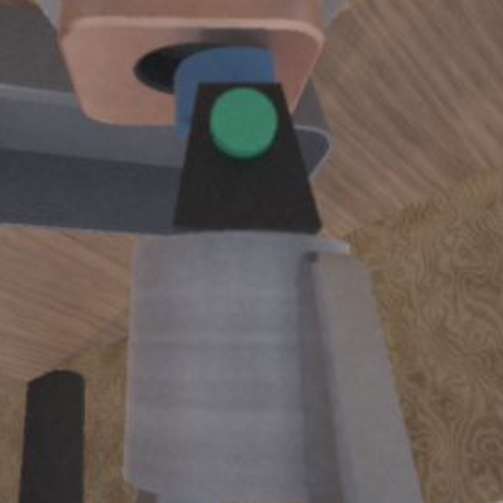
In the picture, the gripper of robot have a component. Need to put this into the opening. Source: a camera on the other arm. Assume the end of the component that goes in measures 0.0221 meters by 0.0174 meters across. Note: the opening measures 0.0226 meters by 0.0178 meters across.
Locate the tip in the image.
(234, 70)

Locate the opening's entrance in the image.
(198, 72)

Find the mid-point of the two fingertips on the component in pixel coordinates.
(248, 267)

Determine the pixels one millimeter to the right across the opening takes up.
5.3

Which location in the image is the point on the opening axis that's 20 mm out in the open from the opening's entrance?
(198, 176)

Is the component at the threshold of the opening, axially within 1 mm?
Yes

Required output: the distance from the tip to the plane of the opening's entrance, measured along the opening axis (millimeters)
0.9

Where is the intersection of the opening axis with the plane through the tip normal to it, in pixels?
(198, 76)

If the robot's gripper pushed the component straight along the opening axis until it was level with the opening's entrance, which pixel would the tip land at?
(234, 66)

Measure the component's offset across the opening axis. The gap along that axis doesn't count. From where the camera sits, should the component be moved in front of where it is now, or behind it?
behind

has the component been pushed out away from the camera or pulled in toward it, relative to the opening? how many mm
pulled in toward the camera, 2.3 mm

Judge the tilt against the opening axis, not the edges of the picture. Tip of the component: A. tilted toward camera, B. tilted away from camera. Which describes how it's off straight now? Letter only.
A

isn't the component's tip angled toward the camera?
yes

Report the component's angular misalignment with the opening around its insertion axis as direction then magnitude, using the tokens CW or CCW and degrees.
CCW 2.7

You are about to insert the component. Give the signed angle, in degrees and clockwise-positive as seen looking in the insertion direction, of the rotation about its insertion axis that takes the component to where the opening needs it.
+2.7°
